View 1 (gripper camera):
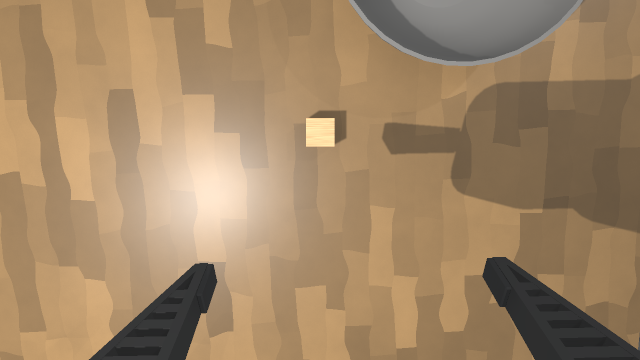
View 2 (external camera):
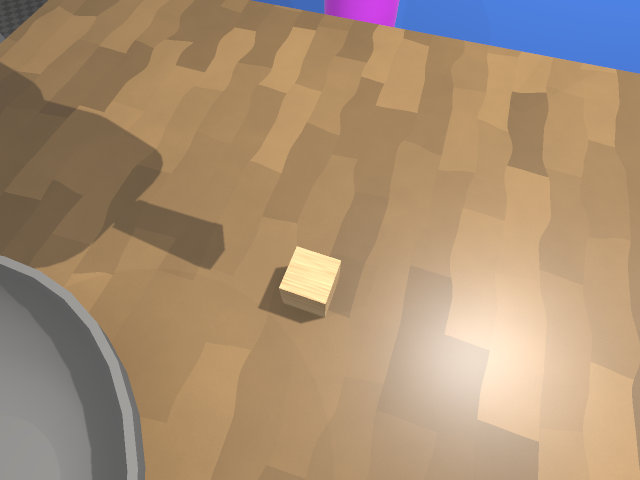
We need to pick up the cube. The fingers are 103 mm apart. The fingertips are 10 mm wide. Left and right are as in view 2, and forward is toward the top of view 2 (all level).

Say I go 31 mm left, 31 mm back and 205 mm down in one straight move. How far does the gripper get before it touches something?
About 192 mm
